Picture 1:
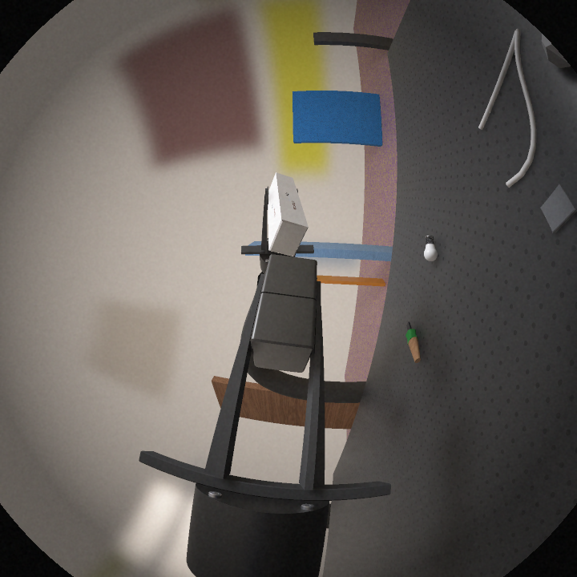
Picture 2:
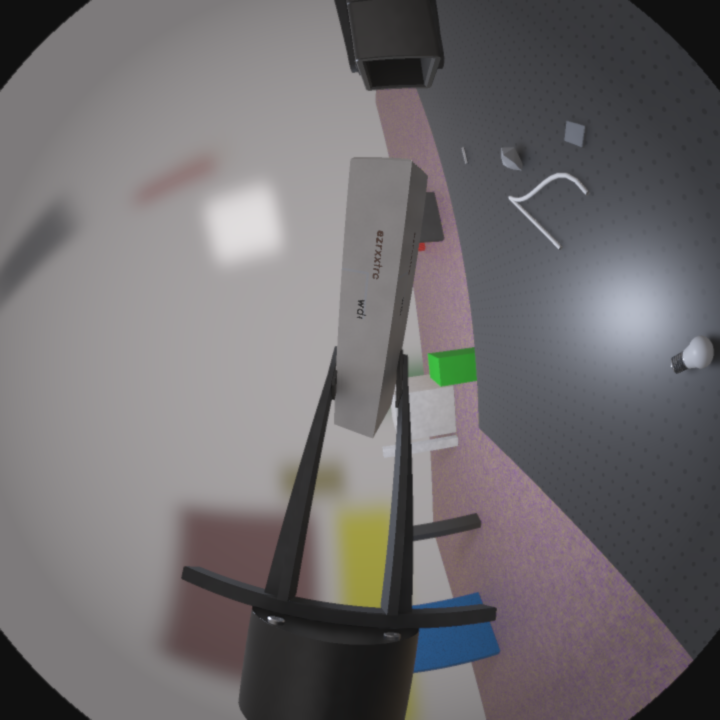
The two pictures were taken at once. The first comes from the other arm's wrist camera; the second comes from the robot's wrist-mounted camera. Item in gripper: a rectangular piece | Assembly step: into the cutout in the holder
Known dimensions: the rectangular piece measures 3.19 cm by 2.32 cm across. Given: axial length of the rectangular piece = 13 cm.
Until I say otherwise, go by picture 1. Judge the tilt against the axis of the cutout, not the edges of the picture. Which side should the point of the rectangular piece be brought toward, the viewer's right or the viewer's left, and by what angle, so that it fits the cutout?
The viewer's left, 10°
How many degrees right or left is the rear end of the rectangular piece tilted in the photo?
10° left.
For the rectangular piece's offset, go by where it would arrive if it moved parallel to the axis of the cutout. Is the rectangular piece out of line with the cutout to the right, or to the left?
left
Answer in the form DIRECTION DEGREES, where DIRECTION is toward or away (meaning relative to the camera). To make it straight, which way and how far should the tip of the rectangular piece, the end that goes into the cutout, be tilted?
away 5
